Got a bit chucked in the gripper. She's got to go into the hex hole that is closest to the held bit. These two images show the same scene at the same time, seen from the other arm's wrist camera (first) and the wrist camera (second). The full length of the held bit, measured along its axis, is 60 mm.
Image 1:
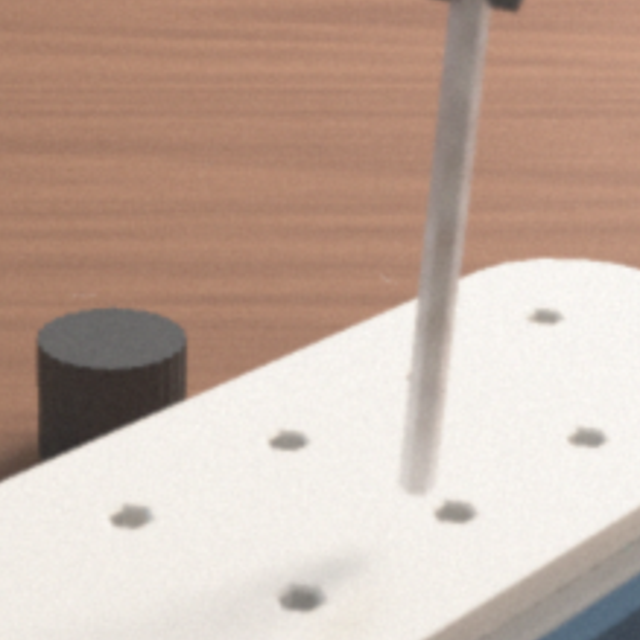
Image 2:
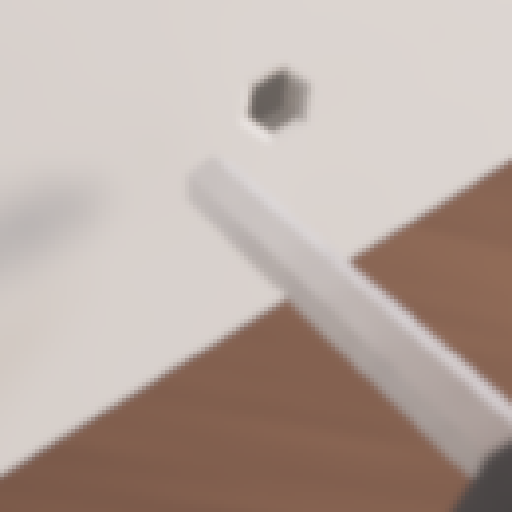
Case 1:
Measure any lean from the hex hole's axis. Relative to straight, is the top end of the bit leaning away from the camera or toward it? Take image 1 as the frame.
It leans 2 degrees toward the camera.
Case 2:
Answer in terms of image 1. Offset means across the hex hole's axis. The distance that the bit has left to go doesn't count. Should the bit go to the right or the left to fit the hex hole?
It should go to the right.
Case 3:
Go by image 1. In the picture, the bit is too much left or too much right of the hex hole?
Too much left
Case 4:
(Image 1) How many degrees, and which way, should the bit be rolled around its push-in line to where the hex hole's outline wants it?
10° clockwise.
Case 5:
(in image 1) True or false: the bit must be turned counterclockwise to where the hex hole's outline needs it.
False
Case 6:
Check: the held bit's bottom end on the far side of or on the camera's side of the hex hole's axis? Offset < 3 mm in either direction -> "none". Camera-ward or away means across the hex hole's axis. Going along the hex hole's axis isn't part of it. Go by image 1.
Camera's side
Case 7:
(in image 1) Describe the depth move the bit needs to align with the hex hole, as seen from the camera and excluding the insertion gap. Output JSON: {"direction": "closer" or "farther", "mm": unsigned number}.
{"direction": "farther", "mm": 5.2}
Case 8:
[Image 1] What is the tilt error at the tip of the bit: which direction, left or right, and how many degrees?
Left, 3°
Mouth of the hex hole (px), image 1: (453, 511)
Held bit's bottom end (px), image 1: (416, 489)
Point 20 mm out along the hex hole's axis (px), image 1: (466, 303)
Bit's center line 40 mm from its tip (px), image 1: (465, 44)
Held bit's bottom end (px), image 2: (210, 181)
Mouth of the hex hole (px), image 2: (276, 103)
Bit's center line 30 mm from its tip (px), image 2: (418, 374)
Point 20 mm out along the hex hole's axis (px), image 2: (398, 181)
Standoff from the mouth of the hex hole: 4.8 mm
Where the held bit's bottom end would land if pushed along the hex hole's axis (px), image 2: (186, 162)
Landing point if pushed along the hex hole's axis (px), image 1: (413, 538)
